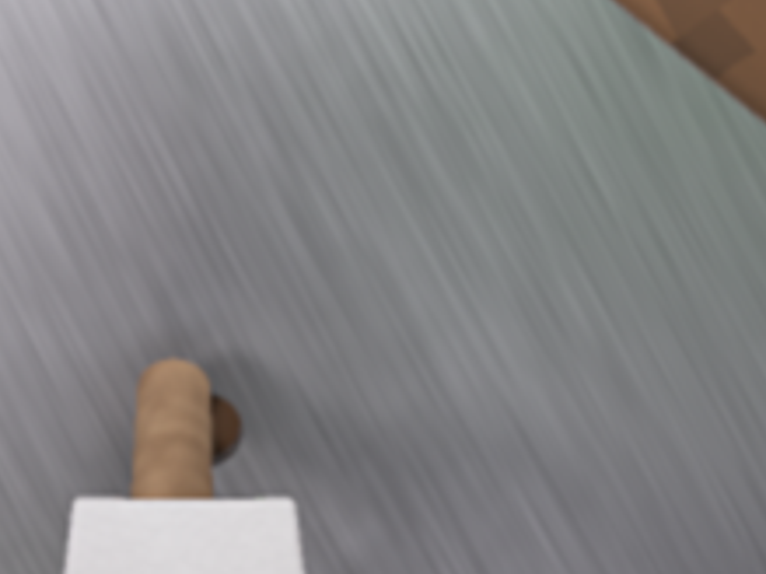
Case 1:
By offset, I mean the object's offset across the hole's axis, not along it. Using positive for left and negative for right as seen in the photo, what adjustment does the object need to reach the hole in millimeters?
-3 mm
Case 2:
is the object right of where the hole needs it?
no
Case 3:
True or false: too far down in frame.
False
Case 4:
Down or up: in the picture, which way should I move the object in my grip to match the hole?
down
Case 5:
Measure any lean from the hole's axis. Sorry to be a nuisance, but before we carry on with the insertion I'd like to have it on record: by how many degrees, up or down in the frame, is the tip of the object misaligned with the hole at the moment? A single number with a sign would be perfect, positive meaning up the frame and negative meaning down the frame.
+22°
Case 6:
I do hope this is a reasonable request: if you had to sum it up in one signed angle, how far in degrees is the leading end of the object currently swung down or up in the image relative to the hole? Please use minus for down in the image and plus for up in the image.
+22°
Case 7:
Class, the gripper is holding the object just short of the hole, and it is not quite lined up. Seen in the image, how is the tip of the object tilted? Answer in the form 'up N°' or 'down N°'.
up 22°
